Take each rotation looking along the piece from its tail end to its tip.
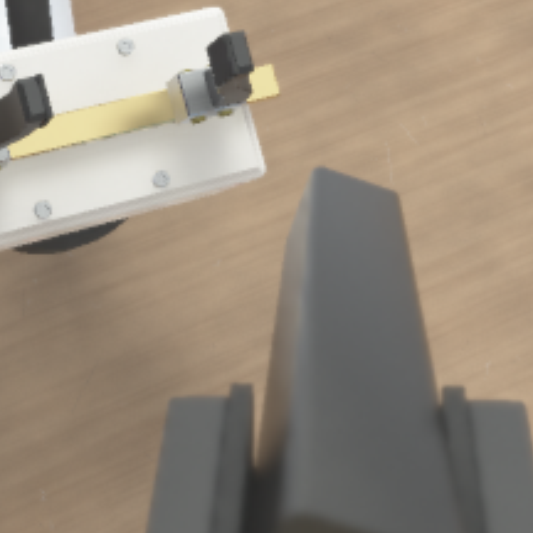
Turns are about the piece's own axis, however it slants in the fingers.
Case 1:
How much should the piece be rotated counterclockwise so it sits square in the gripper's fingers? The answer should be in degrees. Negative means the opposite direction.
+18
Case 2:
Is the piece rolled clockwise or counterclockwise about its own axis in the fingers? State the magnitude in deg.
18 degrees clockwise
